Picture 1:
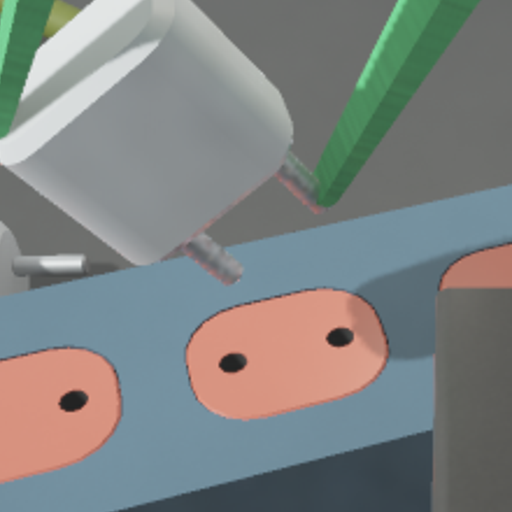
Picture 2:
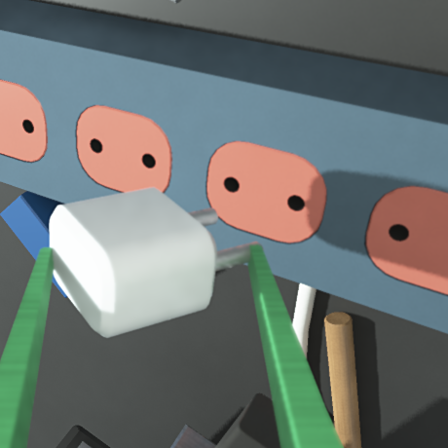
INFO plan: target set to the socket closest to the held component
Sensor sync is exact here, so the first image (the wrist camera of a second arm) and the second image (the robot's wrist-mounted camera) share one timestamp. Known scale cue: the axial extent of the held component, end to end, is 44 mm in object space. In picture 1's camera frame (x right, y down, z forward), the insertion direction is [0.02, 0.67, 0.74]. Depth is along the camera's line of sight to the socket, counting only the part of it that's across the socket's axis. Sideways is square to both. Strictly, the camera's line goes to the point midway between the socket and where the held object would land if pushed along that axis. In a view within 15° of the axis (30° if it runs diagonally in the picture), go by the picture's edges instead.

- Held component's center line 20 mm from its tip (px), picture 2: [166, 248]
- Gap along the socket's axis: 23.7 mm
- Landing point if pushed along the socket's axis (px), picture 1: [298, 342]
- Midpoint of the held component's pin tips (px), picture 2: [235, 232]
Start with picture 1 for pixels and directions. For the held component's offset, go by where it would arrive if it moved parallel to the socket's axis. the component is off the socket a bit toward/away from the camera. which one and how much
away, 1.2 mm
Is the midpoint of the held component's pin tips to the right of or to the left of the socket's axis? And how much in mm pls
Right, 2.1 mm
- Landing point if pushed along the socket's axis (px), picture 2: [271, 192]
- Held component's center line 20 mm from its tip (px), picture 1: [193, 164]
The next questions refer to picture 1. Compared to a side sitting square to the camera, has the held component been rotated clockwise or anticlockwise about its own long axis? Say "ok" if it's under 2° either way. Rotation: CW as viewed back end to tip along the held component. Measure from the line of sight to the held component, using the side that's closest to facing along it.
Clockwise
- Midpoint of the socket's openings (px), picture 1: [287, 349]
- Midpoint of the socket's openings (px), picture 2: [263, 193]
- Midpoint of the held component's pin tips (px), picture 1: [279, 240]
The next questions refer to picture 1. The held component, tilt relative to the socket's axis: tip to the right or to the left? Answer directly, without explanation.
Right
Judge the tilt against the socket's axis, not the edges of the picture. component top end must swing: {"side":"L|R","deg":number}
{"side":"R","deg":31}
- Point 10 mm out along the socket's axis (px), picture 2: [248, 209]
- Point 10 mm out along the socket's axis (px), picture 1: [279, 309]
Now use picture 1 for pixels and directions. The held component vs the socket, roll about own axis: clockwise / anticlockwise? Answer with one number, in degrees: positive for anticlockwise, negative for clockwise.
2
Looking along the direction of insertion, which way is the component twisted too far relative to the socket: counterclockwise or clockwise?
counterclockwise
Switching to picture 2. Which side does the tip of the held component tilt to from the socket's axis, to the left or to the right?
Right
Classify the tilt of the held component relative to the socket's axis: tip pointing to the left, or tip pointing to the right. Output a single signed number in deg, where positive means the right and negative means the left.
28
